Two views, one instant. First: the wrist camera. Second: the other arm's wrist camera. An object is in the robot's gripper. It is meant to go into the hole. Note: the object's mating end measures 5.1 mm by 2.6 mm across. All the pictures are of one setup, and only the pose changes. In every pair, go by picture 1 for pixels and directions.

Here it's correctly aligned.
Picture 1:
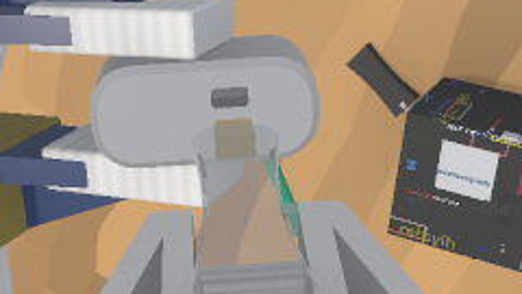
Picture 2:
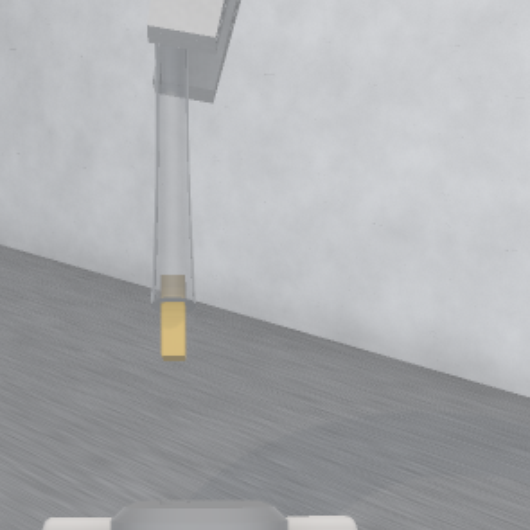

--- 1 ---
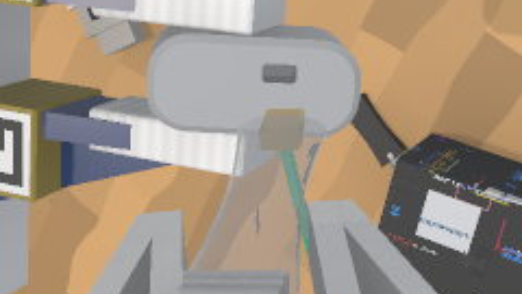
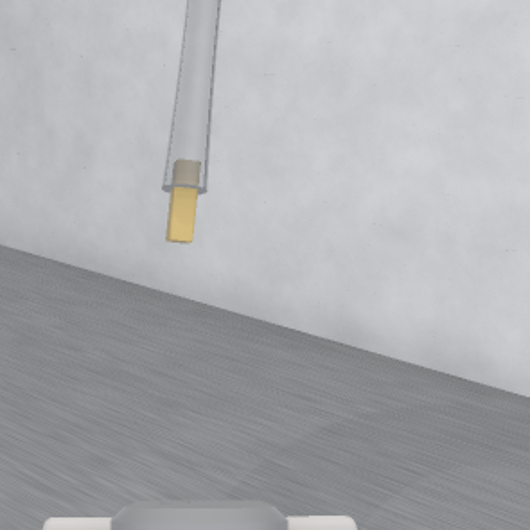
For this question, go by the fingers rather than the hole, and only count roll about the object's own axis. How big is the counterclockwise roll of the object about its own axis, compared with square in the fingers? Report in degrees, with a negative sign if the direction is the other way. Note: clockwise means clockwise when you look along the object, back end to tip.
0.5
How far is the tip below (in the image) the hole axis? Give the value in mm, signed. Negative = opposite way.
0.6
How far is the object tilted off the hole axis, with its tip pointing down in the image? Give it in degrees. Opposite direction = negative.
-6.1
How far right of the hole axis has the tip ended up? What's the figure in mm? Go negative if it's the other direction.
-1.4
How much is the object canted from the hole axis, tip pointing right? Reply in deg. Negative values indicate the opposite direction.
9.9
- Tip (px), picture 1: x=285, y=117
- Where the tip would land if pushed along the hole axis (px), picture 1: x=270, y=77
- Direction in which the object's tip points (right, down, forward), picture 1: [0.16, -0.36, 0.92]
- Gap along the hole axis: 27.7 mm

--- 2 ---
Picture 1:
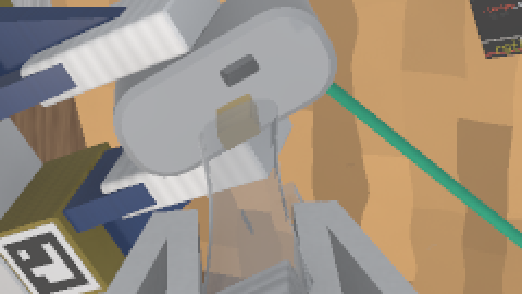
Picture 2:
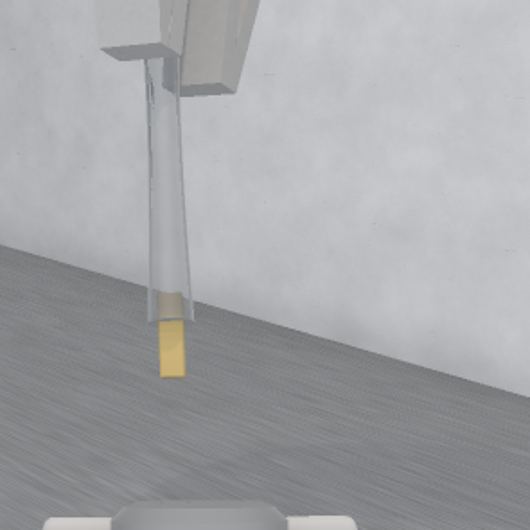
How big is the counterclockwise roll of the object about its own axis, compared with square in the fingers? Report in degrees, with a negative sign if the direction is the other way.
25.1
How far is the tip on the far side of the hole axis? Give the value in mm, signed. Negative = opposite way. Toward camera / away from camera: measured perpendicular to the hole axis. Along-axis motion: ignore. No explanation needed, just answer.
0.5
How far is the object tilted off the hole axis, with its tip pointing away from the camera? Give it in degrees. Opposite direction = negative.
1.0
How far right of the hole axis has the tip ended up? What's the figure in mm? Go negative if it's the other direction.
-1.7
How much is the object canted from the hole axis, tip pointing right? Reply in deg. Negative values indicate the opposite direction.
2.9
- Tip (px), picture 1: x=236, y=108
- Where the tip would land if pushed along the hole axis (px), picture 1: x=228, y=76
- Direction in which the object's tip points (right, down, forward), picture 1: [-0.01, -0.40, 0.92]
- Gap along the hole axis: 12.8 mm

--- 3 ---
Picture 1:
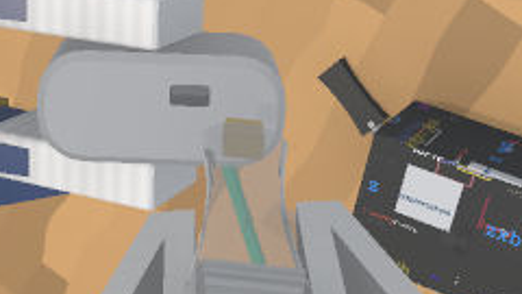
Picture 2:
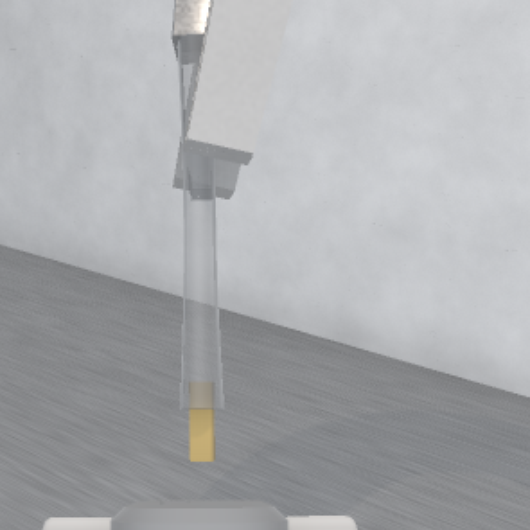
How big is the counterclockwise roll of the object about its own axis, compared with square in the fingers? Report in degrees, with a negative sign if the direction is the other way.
-10.2
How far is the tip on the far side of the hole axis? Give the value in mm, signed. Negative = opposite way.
3.8
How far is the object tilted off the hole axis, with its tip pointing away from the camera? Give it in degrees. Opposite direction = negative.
0.1
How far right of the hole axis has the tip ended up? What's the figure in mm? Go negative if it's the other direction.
6.9
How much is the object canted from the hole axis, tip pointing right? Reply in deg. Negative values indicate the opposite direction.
1.8
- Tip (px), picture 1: x=242, y=128
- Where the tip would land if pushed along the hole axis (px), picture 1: x=241, y=118
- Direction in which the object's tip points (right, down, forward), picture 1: [0.02, -0.32, 0.95]
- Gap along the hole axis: 4.3 mm

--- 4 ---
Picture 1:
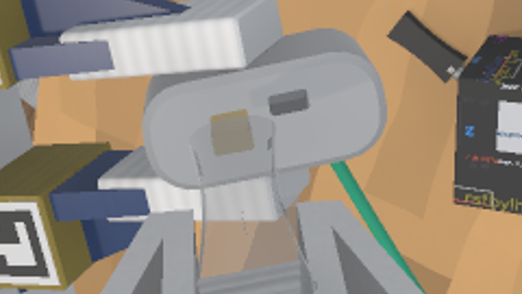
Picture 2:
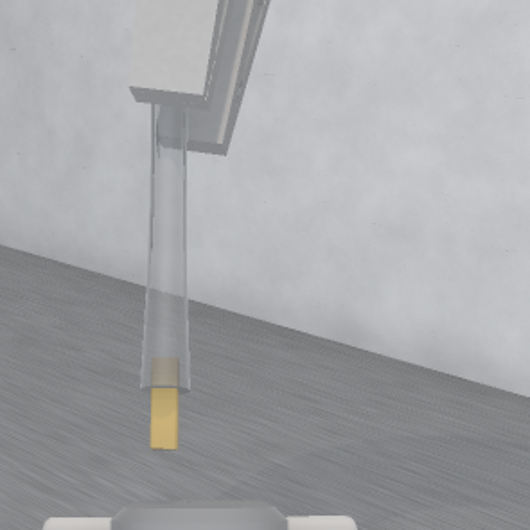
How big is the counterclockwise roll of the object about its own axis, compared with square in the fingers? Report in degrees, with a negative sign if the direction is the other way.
7.7
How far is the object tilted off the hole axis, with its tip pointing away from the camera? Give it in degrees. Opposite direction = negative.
-1.1
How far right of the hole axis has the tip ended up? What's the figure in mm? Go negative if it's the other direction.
-8.3
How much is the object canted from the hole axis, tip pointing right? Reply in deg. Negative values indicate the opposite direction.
-0.2
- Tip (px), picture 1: x=230, y=121
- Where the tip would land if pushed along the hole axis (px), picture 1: x=228, y=109
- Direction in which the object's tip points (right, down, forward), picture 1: [-0.03, -0.35, 0.94]
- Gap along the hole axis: 5.2 mm
